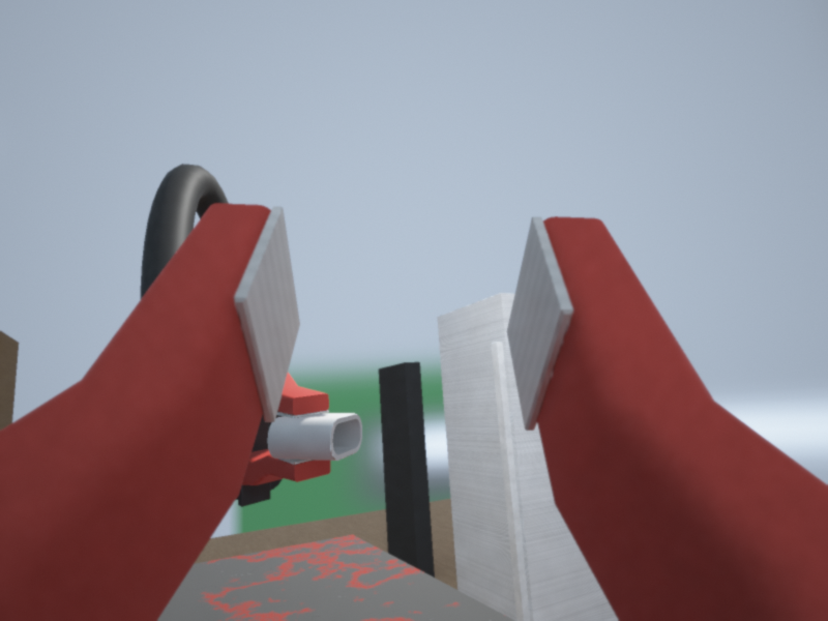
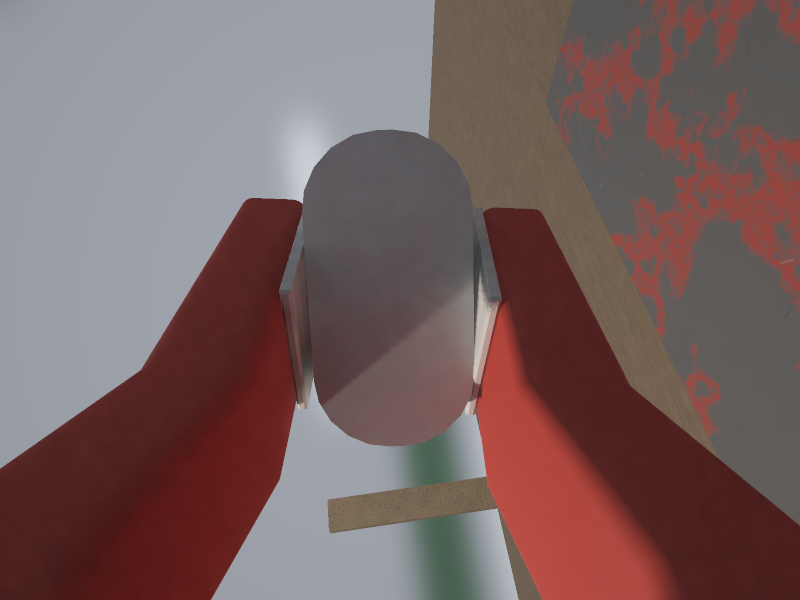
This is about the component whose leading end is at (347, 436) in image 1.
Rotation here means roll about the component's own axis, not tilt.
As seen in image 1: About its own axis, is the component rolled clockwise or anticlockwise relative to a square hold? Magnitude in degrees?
Clockwise, 4°
